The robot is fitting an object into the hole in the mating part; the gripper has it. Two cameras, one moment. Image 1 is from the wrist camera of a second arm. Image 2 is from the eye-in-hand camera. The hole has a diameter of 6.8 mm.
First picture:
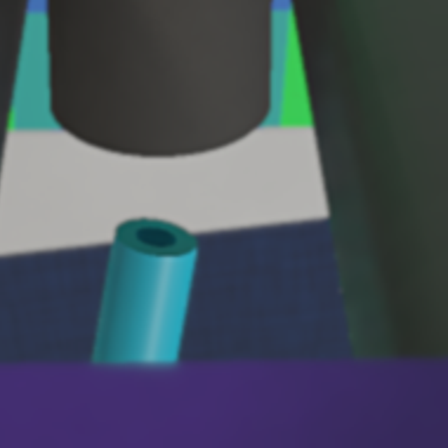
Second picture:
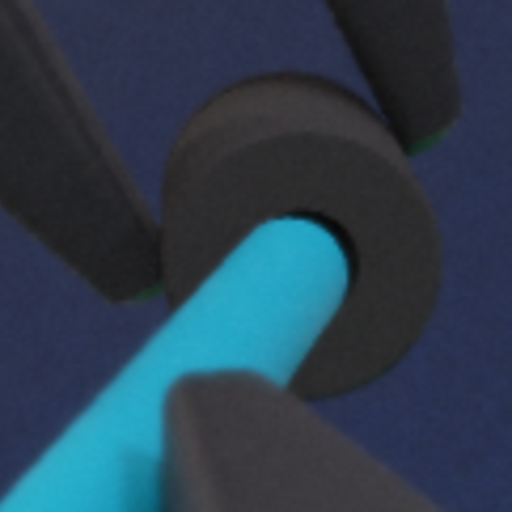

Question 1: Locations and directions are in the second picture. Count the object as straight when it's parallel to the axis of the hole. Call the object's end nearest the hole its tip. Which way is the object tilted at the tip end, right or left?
Right

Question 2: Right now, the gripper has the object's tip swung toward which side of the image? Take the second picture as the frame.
Right

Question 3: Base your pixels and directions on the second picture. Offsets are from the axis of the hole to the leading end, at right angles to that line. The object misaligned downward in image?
No

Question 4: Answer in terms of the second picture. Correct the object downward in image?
Yes

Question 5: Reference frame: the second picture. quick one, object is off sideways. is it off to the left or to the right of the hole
to the left

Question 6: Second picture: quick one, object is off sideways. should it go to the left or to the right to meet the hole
to the right

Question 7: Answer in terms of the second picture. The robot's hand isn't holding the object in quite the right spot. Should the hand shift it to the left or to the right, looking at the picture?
It should shift it to the right.
